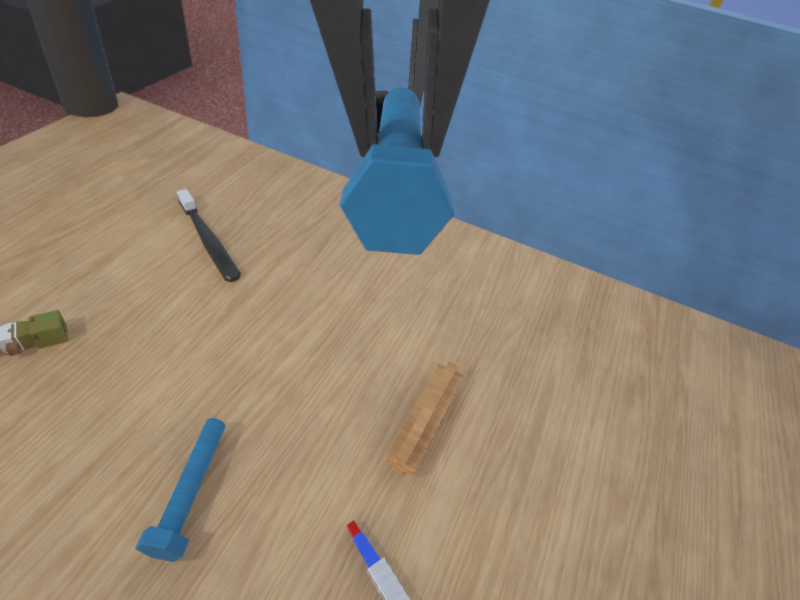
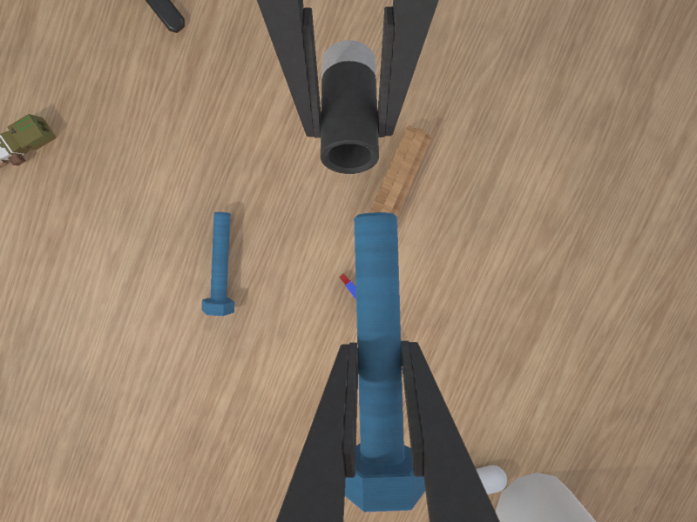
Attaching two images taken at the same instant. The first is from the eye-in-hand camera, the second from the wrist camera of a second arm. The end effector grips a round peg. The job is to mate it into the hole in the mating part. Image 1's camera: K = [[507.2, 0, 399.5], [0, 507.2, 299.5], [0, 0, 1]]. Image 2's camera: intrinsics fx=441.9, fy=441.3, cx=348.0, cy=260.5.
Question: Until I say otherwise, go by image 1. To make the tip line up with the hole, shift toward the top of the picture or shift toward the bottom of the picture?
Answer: down
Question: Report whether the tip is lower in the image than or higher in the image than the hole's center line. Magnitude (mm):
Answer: 2.3 mm higher
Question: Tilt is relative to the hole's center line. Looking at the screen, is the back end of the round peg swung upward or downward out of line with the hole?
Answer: downward
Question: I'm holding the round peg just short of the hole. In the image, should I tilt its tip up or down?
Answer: Down
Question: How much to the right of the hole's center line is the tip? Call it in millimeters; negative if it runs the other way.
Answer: 7.8
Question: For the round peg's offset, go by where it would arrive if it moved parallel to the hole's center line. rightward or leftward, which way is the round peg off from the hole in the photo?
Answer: rightward
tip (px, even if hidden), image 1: (401, 105)
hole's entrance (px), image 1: (382, 115)
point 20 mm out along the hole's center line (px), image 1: (380, 112)
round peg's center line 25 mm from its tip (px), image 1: (400, 128)
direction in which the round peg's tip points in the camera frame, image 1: [0.01, -0.60, 0.80]
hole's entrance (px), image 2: (349, 158)
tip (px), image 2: (375, 214)
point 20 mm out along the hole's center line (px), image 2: (350, 214)
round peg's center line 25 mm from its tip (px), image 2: (377, 297)
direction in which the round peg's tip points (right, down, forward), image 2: [-0.03, -1.00, 0.01]
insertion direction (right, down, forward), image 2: [-0.01, -0.94, 0.35]
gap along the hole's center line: 21.7 mm
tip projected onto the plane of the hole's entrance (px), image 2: (373, 153)
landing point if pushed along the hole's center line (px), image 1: (401, 109)
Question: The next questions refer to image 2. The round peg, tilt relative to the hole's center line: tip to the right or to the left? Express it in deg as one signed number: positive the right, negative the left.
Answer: 0
